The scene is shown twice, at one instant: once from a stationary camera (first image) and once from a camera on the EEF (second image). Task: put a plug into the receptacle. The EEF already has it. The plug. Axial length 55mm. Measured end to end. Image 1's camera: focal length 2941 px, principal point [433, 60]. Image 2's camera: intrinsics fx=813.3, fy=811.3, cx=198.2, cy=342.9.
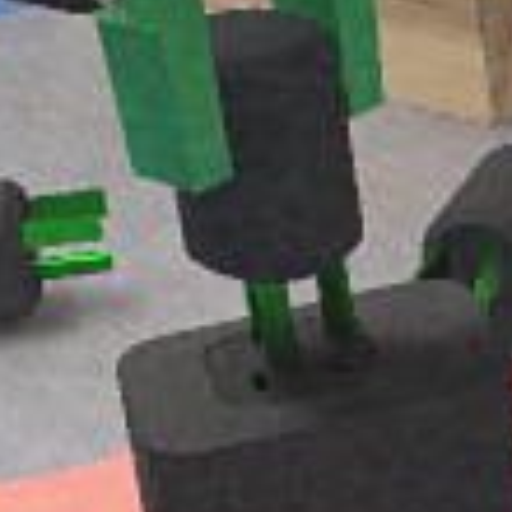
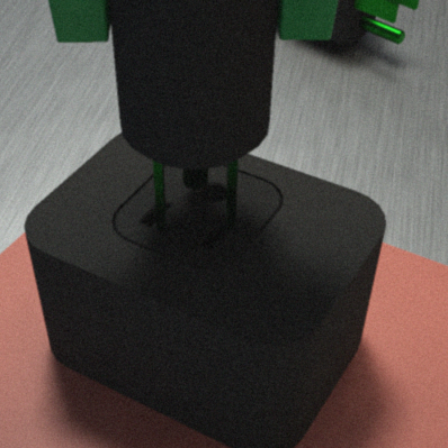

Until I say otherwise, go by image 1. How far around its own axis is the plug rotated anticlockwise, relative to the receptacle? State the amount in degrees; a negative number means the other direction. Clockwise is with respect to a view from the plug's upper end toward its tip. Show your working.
Across its tip, its midline runs from [259, 367] to [323, 333]
Matched to the receptacle, that would run from [249, 360] to [334, 340]
So it's rolled about 32° anticlockwise
Answer: 32
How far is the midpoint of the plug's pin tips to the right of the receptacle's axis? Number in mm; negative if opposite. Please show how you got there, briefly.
Tip at [292, 350], receptacle at [292, 359]
Gap along the axis ≈ 2.2 mm
Pushed straight in, it lands at [294, 362]
Its miss has a component of 1.3 px to the right
Scale that way ≈ 6.22 px/mm
Offset = 1.3 / 6.22 = 0.2 mm
Answer: 0.2
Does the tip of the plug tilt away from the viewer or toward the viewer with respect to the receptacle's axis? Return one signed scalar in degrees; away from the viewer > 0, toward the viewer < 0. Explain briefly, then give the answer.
Tip at [292, 350]
50 mm back along its center line: [245, 60]
If it were straight, that would be at [245, 60]
The difference has a component of 0.0 px toward the viewer
At about 2.13 px/mm, that's 0.0 / 2.13 = 0.0 mm
Its upper end leans asin(0.0 / 50) = 0° that way
Answer: 0
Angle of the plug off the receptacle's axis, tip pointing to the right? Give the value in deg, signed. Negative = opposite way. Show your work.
Tip at [292, 350]
50 mm back along its center line: [245, 60]
If it were straight, that would be at [245, 60]
The difference has a component of 0.0 px to the left
At about 6.47 px/mm, that's 0.0 / 6.47 = 0.0 mm
Its upper end leans asin(0.0 / 50) = 0° that way
Answer: 0
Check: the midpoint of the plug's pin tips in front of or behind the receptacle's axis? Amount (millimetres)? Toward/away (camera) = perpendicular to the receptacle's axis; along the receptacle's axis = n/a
In front, 1.1 mm
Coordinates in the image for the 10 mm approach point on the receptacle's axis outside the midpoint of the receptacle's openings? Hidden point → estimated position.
[283, 303]
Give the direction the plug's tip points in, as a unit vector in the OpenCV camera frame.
[0.13, 0.93, 0.34]
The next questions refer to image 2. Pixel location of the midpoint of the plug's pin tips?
[195, 203]
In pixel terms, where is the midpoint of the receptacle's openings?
[198, 208]
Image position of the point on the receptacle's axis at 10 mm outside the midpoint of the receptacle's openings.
[198, 165]
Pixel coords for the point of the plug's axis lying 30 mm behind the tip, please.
[194, 55]
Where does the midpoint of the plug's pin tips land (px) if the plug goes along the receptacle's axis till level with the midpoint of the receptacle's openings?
[196, 212]
